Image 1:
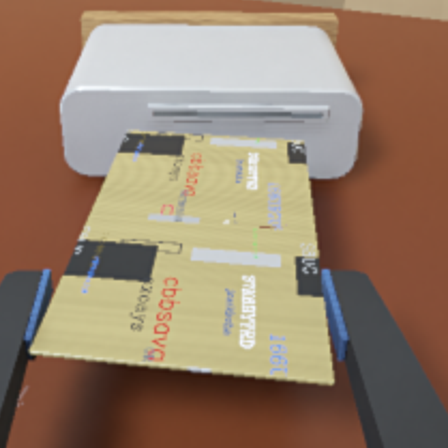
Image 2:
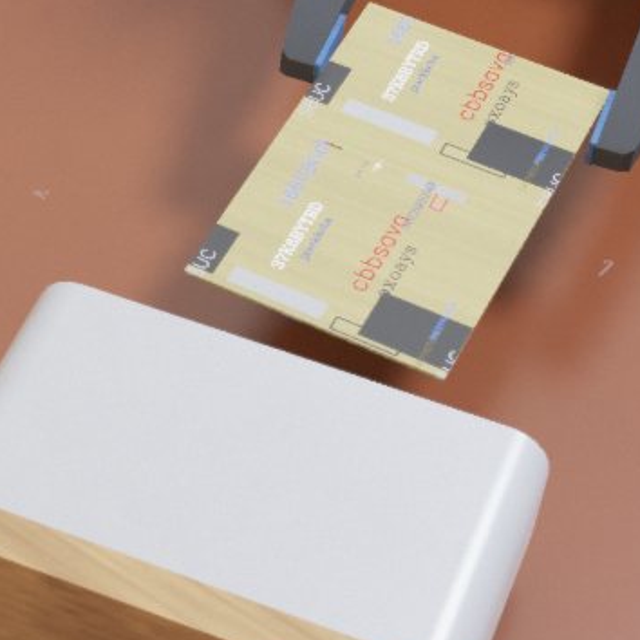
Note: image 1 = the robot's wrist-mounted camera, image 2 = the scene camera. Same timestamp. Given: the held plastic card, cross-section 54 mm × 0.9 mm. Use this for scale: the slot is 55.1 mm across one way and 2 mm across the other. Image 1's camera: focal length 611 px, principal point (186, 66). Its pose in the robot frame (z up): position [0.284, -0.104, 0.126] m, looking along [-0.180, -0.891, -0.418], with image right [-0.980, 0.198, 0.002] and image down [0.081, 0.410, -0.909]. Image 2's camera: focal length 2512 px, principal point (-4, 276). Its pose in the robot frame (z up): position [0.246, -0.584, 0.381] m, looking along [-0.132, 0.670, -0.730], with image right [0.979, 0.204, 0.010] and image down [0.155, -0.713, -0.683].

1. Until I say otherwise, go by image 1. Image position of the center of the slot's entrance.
(238, 114)
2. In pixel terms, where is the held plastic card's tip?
(214, 136)
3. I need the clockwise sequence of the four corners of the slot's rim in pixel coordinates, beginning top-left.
(154, 110), (322, 112), (321, 118), (154, 116)
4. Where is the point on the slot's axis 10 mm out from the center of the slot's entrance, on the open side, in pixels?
(239, 130)
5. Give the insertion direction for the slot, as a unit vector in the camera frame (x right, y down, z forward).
[0.02, -0.42, 0.91]
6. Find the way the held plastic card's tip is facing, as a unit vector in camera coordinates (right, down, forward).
[0.12, -0.37, 0.92]
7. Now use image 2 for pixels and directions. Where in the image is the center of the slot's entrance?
(245, 362)
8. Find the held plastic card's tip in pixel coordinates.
(311, 325)
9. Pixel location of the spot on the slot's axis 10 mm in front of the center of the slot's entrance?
(264, 326)
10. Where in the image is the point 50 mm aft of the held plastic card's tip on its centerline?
(418, 156)
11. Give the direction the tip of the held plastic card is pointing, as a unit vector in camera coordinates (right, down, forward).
[-0.50, 0.66, -0.56]
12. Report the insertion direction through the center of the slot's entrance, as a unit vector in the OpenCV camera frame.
[-0.41, 0.66, -0.63]
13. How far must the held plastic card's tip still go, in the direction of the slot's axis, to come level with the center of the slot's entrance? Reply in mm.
13.9 mm
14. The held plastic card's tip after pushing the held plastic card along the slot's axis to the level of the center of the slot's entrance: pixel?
(286, 376)
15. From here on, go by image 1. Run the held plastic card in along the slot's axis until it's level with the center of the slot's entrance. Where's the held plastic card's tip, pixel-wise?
(213, 114)
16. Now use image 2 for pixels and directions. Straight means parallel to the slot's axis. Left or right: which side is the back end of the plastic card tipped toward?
Right
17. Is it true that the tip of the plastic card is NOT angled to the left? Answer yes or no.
no
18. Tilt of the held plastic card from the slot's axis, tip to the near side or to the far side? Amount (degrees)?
Far side, 4°
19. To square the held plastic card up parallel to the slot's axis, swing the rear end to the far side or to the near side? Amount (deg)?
Far side, 4°
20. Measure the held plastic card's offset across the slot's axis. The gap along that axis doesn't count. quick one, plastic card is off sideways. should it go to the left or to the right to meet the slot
to the left
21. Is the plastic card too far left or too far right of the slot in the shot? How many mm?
Right, 7.8 mm
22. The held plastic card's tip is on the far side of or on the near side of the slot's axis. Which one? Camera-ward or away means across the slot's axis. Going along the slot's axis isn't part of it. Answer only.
Near side
